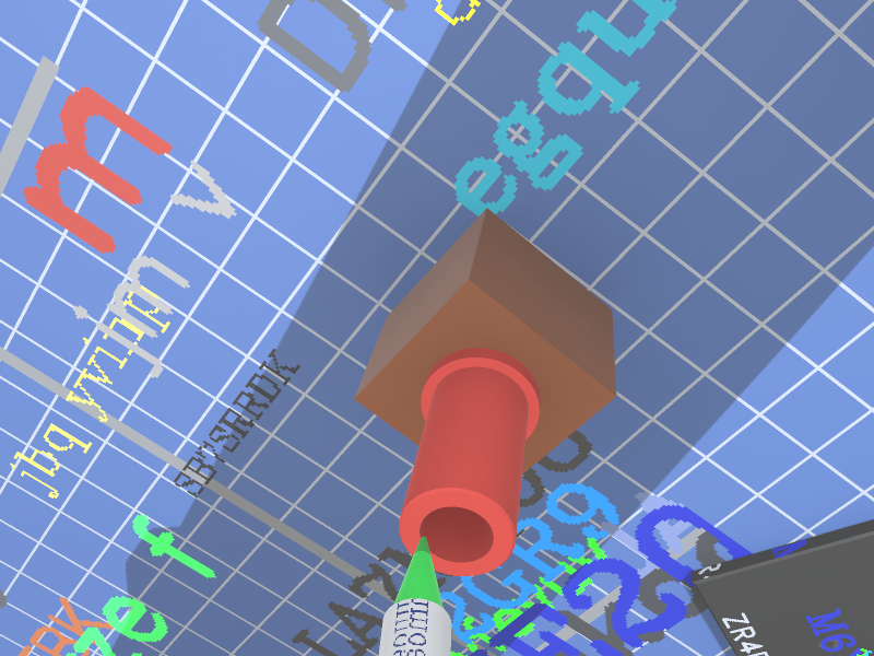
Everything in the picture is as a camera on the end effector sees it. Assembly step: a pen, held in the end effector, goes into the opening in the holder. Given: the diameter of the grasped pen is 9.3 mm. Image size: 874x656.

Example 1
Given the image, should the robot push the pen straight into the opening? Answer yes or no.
No. Tilt the pen's back end 6° to the left and 4° further from the camera, pivoting on its leading end. Shift the pen 4.8 mm to the right and 0.9 mm nearer to the camera. Then slide it straight in.
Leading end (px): [423, 538]
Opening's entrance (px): [456, 535]
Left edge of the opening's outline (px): [419, 527]
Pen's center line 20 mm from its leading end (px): [415, 642]
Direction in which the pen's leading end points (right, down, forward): [0.04, -0.47, 0.88]
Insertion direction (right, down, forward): [0.15, -0.50, 0.85]
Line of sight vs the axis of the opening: 44°
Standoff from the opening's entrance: 1.3 mm
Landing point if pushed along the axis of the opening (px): [424, 532]
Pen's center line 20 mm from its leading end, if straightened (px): [399, 645]
